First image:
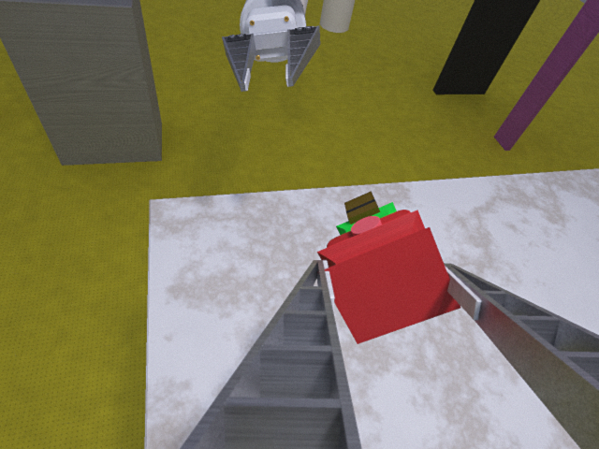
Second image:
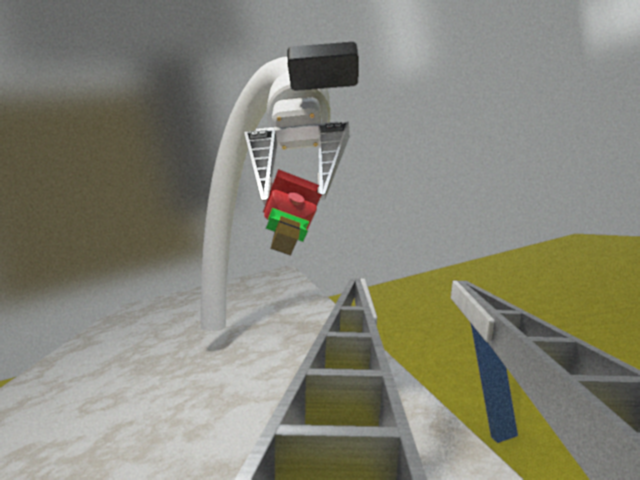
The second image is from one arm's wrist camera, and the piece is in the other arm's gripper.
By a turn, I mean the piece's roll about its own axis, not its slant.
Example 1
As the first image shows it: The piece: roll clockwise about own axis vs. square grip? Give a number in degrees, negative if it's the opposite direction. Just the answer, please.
-28
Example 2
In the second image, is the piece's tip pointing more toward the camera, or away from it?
Toward
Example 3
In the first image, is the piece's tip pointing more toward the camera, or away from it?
Away
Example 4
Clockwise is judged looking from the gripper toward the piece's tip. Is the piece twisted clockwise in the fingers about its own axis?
No
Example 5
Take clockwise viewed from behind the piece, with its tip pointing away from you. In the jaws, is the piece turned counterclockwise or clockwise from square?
Counterclockwise
